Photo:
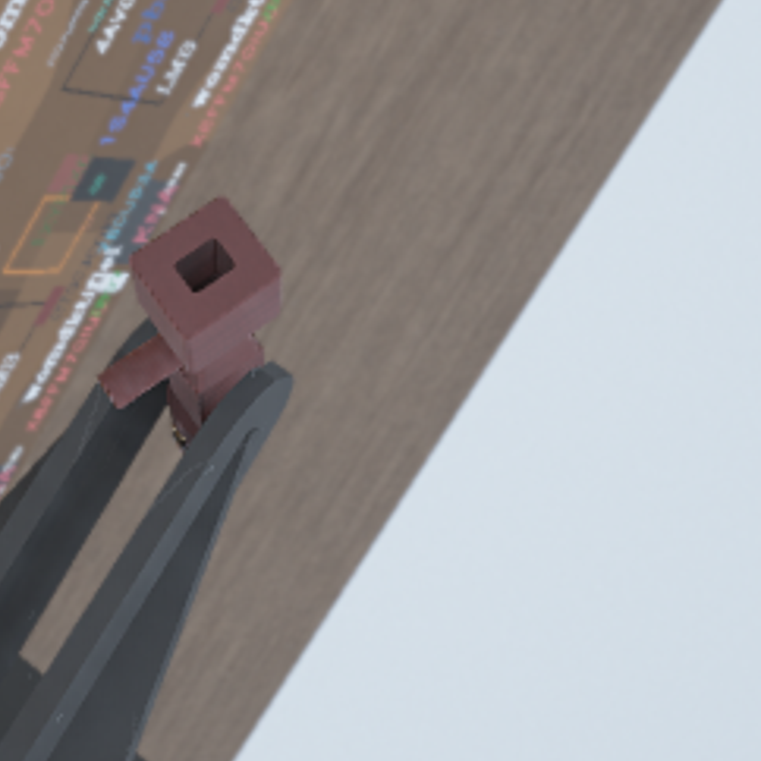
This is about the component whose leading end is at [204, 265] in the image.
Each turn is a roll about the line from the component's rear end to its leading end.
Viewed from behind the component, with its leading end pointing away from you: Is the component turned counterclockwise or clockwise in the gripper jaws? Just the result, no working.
Counterclockwise
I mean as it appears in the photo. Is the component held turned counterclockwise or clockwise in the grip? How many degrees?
17° clockwise
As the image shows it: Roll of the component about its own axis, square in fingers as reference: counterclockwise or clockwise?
Clockwise
